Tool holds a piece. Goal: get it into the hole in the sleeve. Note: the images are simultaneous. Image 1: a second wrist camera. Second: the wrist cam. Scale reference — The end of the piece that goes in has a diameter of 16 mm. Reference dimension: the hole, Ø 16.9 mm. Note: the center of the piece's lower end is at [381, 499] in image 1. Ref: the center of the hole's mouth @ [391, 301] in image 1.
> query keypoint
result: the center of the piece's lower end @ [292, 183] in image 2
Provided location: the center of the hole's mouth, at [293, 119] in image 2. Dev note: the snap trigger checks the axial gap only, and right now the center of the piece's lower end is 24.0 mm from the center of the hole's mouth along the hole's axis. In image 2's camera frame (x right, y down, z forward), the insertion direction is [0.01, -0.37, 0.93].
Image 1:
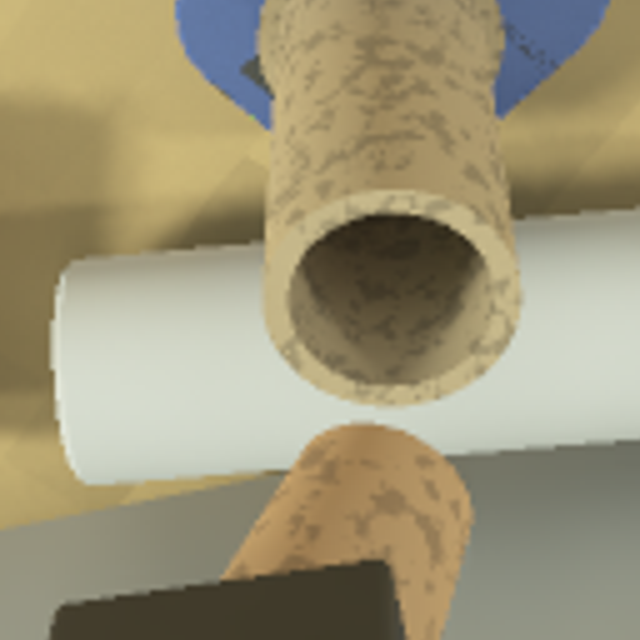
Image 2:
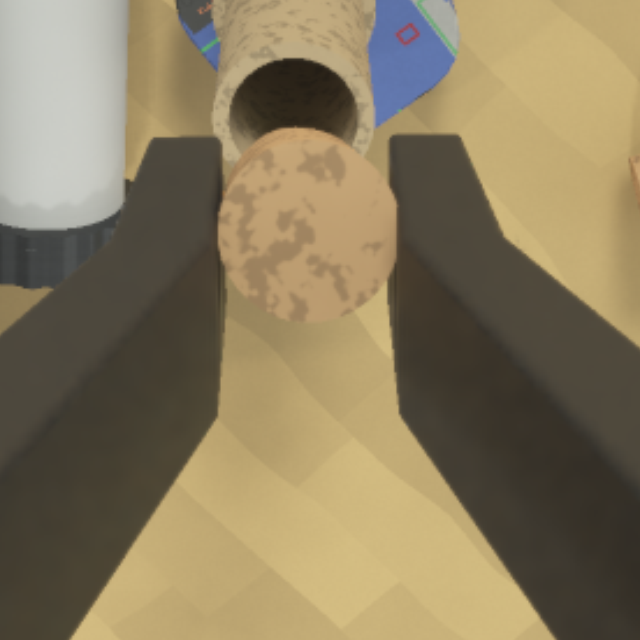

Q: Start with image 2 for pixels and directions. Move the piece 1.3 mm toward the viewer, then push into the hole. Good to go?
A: No. That move goes the wrong way. Swing the piece's tail end 17° away from the viewer, pivoting on its tip. Shift the piece 1.3 mm away from the viewer. Then guide it straight in.

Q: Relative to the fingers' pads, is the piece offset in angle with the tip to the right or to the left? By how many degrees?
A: Left, 2°
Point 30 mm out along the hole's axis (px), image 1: [402, 554]
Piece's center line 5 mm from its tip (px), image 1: [361, 546]
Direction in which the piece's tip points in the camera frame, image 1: [0.31, -0.41, 0.86]
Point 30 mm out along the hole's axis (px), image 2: [293, 214]
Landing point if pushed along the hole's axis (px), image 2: [293, 110]
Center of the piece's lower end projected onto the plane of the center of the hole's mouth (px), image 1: [376, 304]
